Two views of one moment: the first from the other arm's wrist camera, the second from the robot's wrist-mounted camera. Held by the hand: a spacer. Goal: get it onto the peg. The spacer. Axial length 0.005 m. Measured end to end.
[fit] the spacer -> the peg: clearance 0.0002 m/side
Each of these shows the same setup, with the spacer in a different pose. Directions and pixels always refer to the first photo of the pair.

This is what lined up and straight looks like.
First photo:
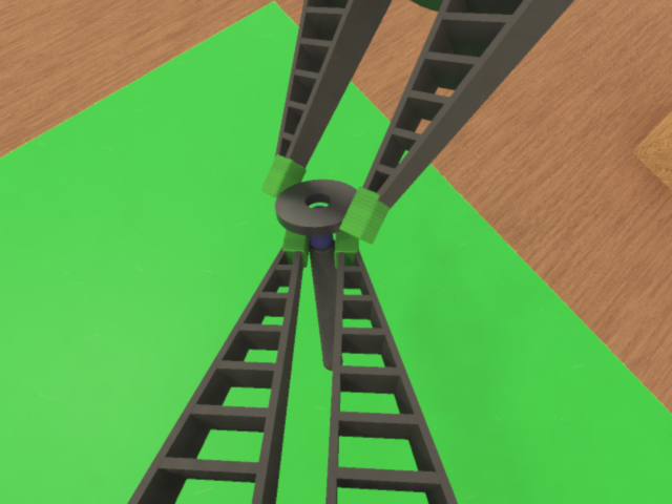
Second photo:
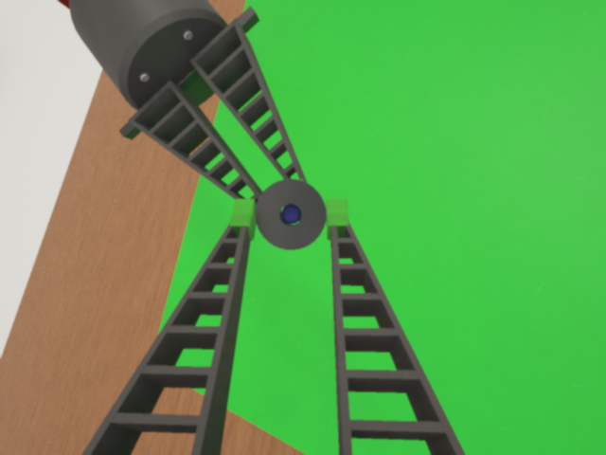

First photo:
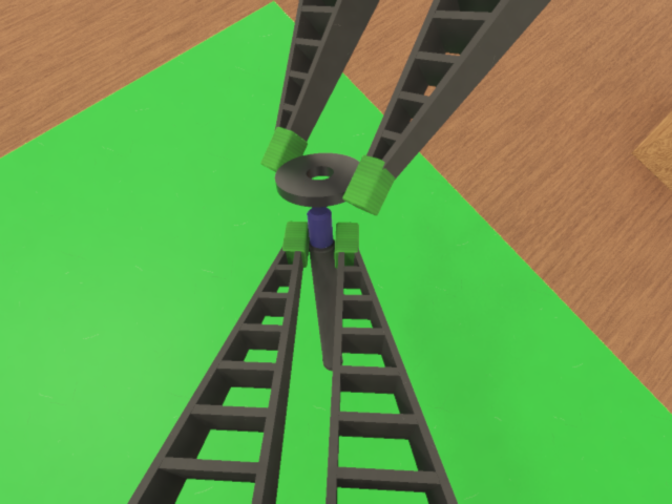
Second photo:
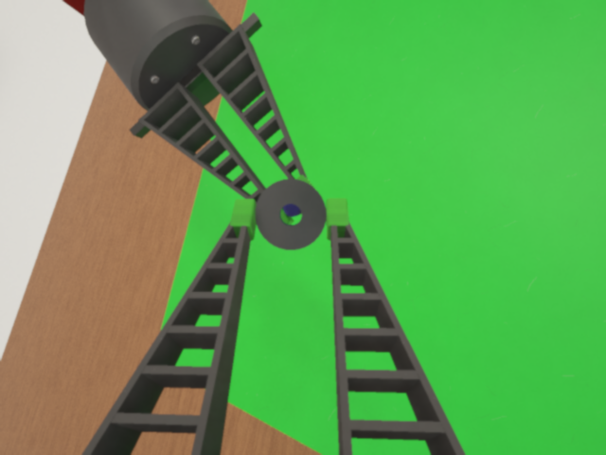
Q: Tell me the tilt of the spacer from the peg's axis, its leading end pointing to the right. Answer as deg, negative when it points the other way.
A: 0
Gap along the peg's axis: 12.0 mm

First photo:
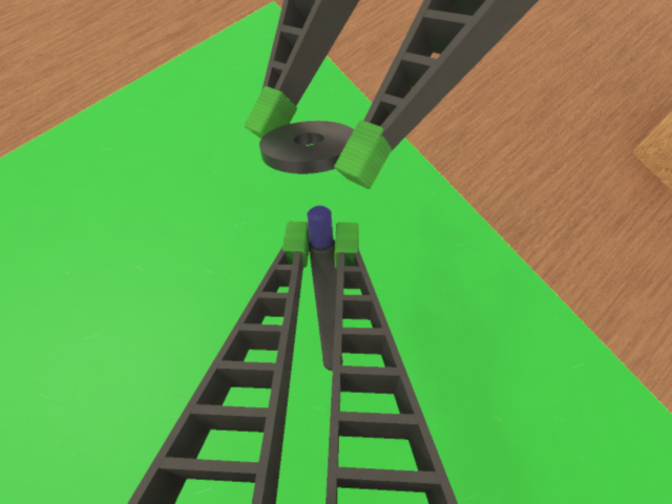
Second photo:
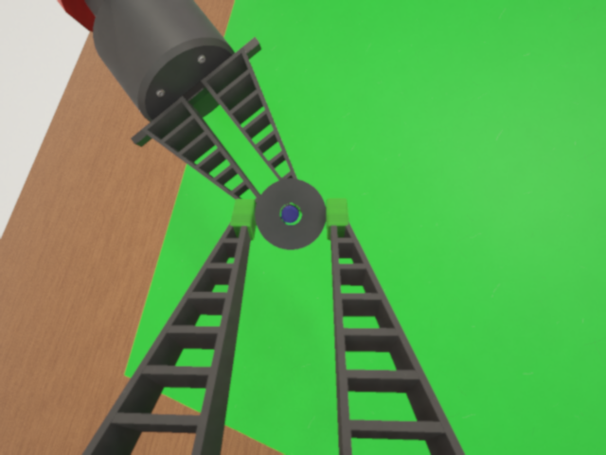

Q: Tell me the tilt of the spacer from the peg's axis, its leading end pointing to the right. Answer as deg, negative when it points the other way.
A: 0
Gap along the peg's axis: 27.6 mm
